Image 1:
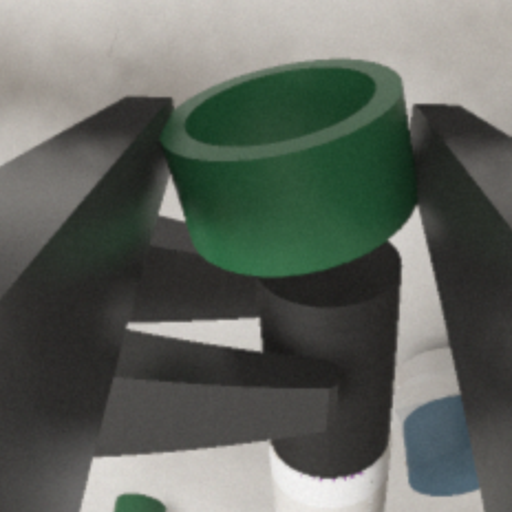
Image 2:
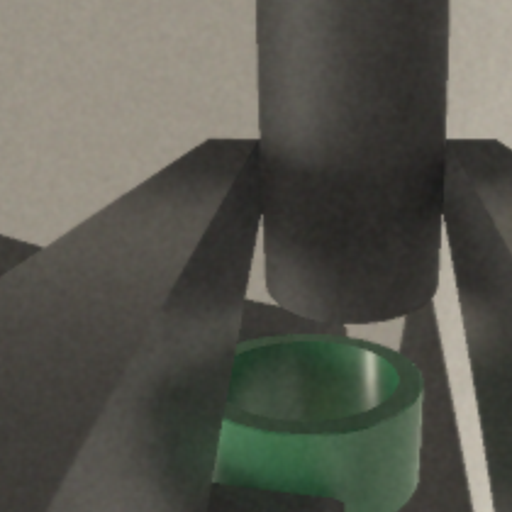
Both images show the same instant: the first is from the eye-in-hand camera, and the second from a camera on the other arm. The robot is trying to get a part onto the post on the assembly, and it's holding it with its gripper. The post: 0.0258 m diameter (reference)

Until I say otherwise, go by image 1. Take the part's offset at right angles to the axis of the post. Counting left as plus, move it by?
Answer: -3.8 mm
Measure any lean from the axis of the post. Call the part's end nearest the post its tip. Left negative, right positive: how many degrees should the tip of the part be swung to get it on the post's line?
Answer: -10°
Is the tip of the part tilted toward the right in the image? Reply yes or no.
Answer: yes
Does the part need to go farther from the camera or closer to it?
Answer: Farther from the camera, by 6.9 mm.
